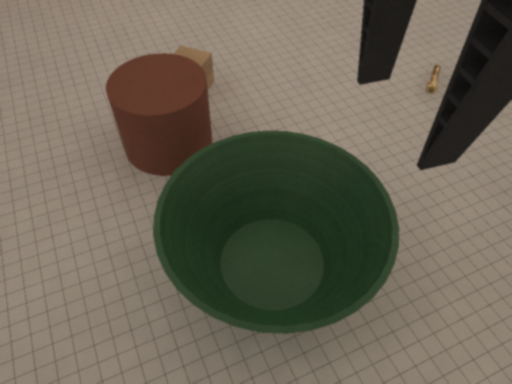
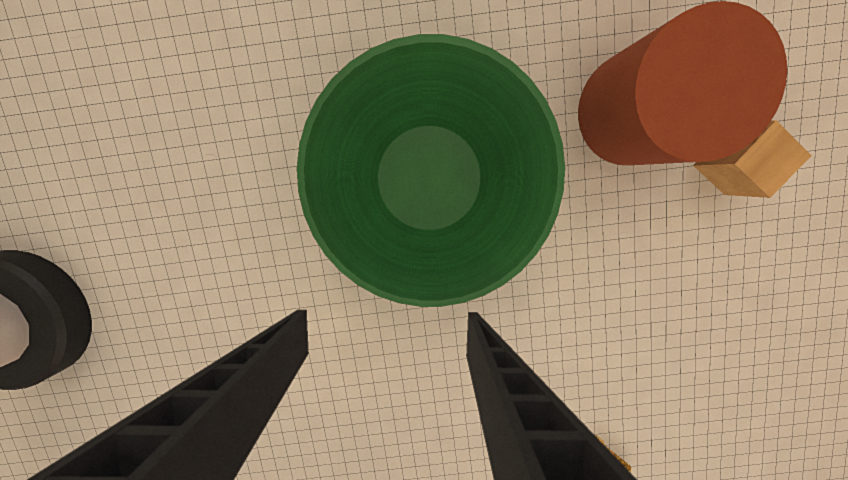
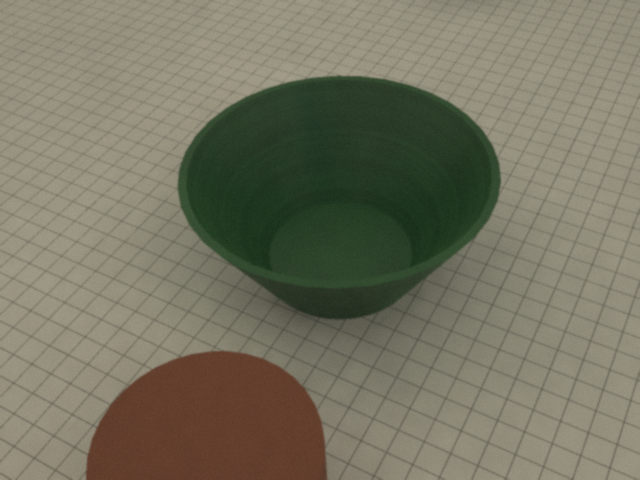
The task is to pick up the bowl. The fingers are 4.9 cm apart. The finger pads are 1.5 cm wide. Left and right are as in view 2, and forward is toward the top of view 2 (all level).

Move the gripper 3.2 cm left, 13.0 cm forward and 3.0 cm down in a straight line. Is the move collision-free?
Yes
